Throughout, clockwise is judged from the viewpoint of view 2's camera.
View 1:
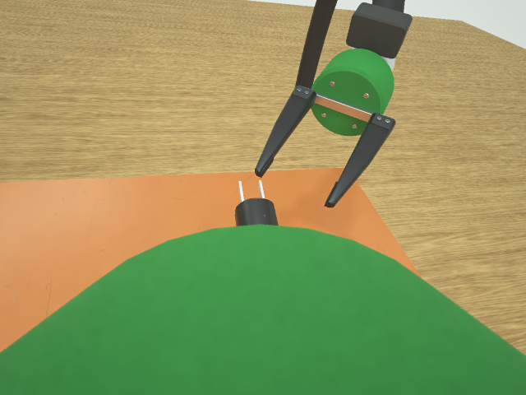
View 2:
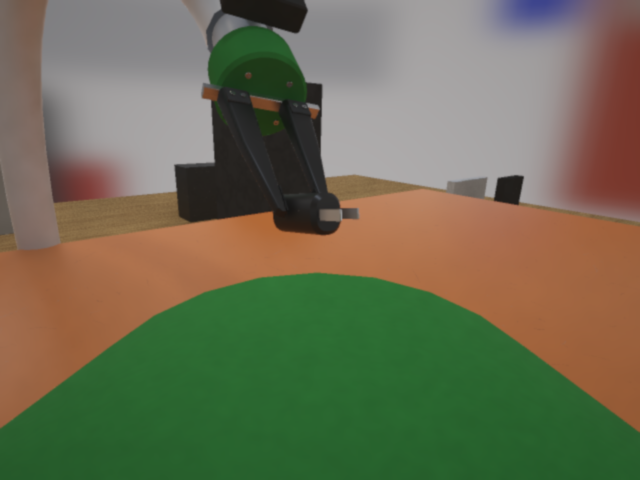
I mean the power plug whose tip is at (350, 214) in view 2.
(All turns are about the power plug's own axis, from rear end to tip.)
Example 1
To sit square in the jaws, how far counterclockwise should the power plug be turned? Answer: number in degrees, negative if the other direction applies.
-6.6
